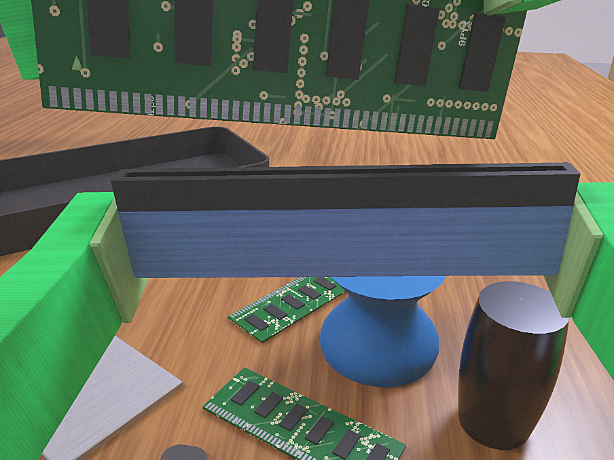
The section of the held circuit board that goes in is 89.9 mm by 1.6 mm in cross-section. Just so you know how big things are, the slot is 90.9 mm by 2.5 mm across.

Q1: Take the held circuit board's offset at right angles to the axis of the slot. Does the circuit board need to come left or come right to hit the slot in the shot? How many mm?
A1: Right, 9.9 mm
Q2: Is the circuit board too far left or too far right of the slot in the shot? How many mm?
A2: Left, 9.9 mm
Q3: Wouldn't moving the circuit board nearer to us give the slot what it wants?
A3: Yes
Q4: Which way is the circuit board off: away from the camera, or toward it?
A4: away
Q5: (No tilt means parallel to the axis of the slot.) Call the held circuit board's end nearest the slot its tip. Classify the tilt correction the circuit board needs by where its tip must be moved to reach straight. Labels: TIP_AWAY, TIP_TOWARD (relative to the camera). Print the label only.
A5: TIP_AWAY
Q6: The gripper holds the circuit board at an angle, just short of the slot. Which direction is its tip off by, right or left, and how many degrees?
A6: Left, 8 degrees
